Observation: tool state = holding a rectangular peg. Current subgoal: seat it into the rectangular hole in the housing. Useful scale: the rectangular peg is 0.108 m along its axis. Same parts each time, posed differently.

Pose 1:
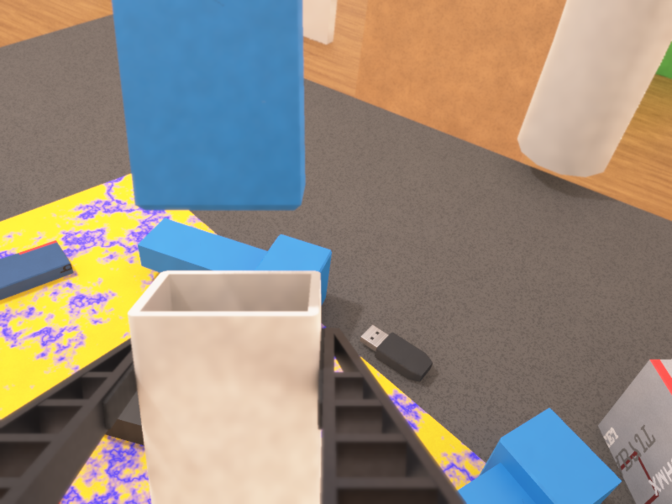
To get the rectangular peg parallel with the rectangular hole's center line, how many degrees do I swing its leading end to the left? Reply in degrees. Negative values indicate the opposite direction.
0
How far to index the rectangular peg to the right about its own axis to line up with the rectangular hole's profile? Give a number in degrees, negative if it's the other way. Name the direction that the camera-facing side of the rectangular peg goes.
0
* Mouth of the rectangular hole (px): [232, 291]
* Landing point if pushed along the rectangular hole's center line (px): [232, 291]

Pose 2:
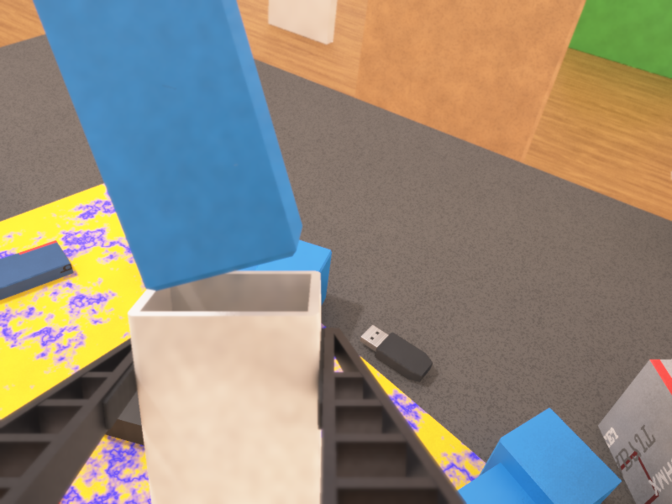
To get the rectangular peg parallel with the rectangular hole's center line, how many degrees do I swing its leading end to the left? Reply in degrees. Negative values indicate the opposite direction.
15
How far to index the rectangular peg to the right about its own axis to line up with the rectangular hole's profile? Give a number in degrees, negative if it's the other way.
1
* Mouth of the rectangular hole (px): [232, 291]
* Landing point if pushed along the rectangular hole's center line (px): [232, 290]

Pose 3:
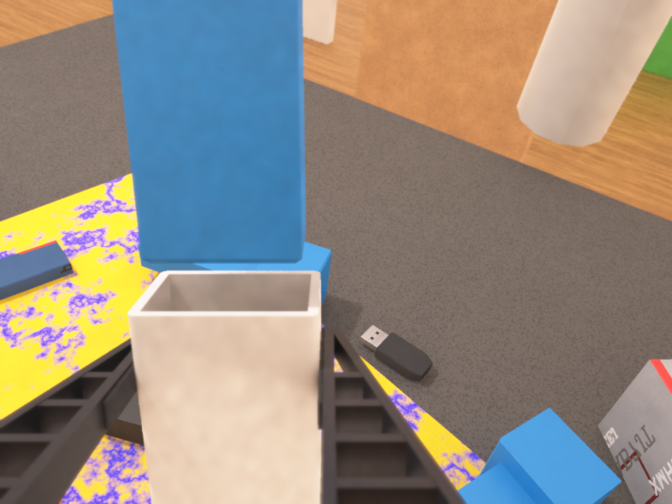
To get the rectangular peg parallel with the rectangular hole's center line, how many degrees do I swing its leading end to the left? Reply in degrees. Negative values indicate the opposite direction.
0
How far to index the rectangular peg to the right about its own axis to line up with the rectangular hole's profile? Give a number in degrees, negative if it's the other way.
0
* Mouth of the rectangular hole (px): [232, 291]
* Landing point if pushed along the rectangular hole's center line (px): [232, 290]

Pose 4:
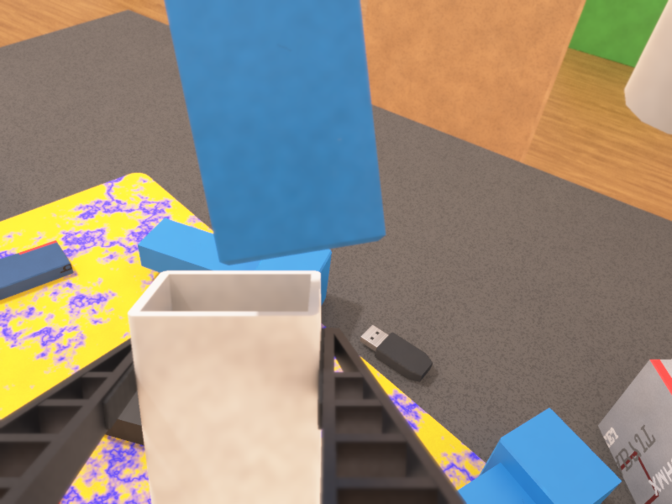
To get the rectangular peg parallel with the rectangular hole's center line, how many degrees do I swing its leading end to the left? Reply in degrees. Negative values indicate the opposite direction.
8
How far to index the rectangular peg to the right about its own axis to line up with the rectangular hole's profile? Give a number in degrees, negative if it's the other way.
-6
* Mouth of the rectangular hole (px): [232, 291]
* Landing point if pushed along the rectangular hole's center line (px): [302, 298]
